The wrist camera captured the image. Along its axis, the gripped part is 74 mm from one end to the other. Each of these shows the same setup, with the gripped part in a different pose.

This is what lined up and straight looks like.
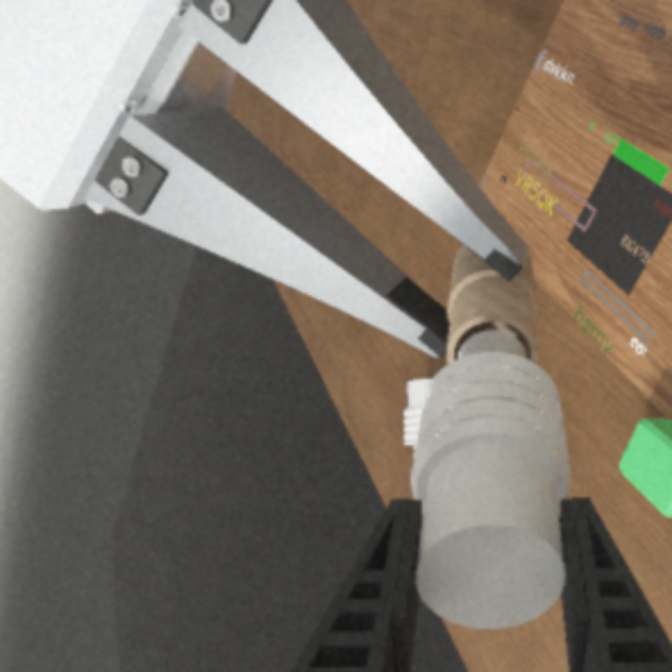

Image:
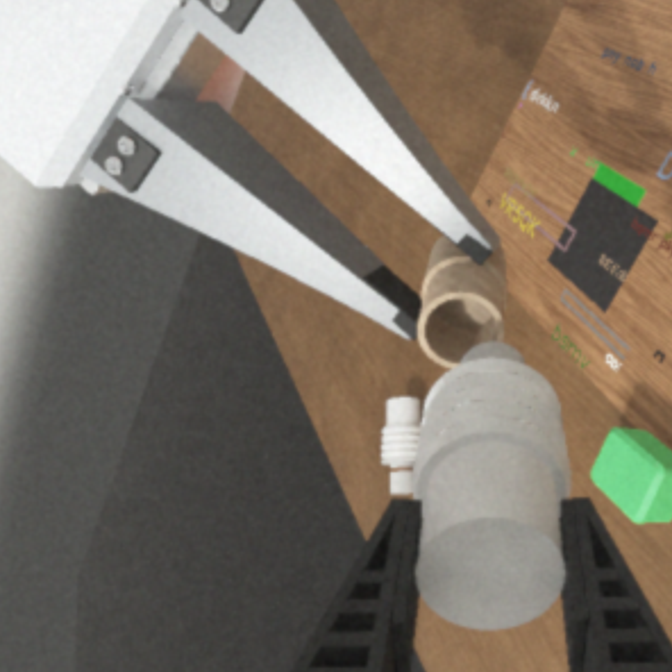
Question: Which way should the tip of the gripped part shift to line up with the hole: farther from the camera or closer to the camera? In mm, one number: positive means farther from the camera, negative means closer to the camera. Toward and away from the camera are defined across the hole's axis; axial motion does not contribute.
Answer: -5.3
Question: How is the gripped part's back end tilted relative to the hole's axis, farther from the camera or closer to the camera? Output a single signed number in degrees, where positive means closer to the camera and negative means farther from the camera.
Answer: 0.0
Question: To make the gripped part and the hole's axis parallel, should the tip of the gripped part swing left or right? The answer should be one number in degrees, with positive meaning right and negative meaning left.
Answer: -0.3
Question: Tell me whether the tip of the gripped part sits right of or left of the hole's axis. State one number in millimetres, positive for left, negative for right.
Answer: -10.1
